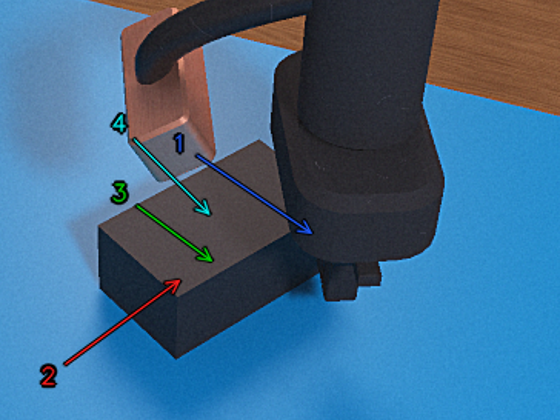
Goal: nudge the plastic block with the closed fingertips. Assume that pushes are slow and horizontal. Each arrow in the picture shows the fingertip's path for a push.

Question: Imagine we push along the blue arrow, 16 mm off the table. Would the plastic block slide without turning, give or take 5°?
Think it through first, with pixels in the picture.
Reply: The push goes from (197, 155) to (310, 232).
In the picture, it goes mostly right.
The center of mass is at (219, 245). Projected to the push's height, it's at (218, 249).
The push's line passes above the center of mass.
Pushing right, above the center of mass, turns it clockwise.
Answer: No
